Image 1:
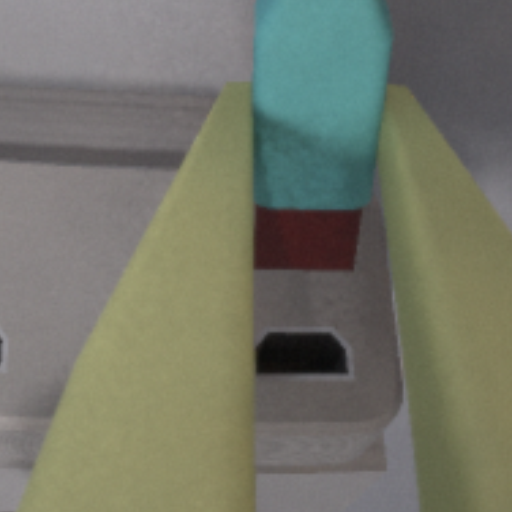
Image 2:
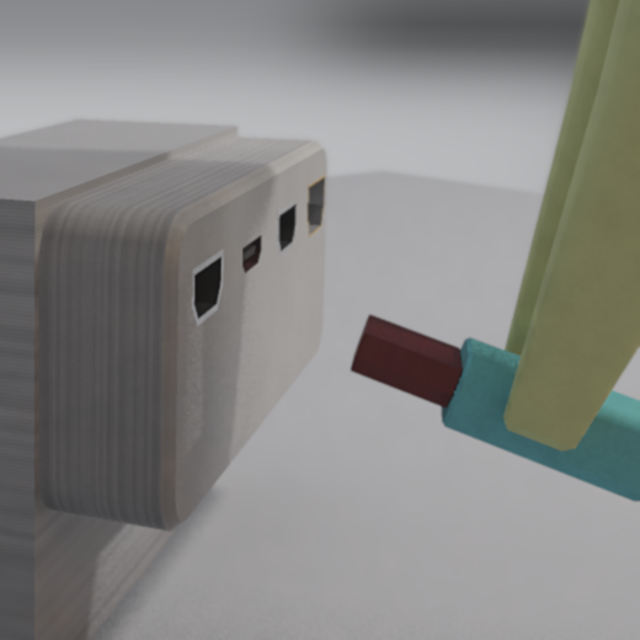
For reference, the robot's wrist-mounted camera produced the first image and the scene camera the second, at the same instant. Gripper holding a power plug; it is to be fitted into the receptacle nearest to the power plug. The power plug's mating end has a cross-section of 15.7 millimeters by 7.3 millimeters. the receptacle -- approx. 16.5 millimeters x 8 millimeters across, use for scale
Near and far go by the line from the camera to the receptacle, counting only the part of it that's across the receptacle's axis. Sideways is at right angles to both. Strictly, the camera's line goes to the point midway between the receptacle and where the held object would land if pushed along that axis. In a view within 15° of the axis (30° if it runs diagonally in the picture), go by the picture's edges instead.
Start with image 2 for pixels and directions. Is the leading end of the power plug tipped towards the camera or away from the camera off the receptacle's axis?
Towards

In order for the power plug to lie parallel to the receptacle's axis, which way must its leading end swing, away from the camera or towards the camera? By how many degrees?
Away, 10 degrees

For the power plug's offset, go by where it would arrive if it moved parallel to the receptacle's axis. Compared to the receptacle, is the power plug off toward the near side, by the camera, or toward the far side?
Toward the far side, 5.6 mm.

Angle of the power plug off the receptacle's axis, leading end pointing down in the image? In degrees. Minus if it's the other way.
-15

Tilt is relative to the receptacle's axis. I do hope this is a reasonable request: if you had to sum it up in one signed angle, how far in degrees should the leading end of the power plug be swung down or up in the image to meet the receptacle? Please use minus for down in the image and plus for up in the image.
-15°
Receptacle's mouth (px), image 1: x=301, y=353
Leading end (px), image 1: x=302, y=254
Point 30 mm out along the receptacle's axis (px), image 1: x=337, y=284
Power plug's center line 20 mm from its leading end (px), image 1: x=311, y=159
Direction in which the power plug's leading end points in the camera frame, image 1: [-0.05, 0.82, 0.56]
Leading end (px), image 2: x=359, y=343
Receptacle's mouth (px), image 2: x=207, y=288
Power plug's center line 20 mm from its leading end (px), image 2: x=481, y=389
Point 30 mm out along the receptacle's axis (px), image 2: x=391, y=306
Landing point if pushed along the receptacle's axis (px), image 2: x=213, y=326
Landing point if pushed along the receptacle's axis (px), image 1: x=277, y=314

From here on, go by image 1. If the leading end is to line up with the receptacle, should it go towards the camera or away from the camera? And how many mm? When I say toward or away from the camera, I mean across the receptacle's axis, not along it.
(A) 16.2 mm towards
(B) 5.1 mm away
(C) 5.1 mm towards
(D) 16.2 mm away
C

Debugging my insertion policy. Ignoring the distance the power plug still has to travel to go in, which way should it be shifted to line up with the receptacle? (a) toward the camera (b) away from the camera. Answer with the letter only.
a
